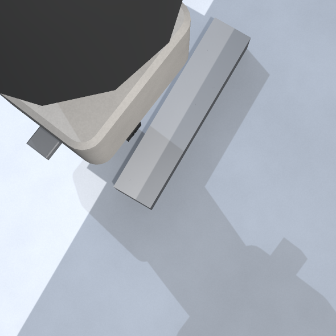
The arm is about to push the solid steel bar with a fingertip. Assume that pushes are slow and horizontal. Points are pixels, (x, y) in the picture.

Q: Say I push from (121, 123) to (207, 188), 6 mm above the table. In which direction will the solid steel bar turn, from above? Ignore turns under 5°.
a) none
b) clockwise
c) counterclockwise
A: c

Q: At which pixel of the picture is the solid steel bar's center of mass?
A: (182, 114)

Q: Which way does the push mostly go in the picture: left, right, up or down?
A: right
